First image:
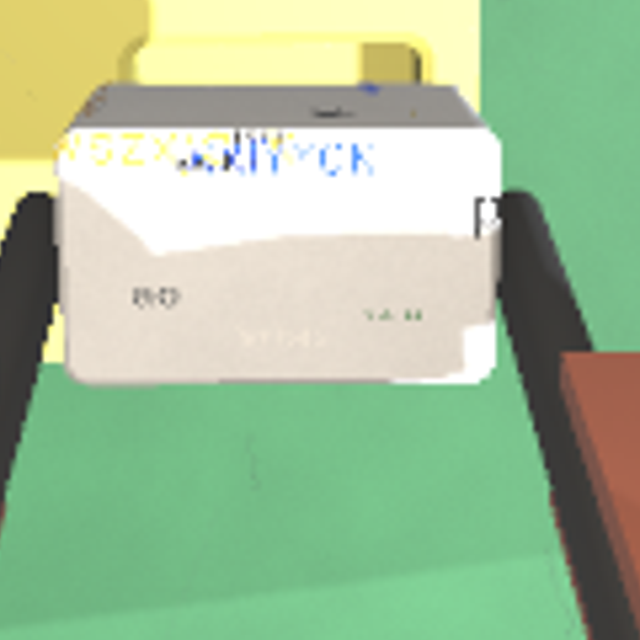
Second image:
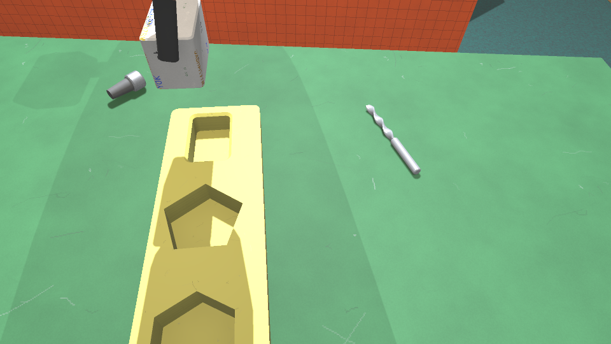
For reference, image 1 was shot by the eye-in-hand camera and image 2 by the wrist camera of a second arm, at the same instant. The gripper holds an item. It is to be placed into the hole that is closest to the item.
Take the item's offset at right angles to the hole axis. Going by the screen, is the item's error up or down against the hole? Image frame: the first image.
The error is up on the screen.

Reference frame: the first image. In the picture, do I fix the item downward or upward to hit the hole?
Fix it downward in the picture.
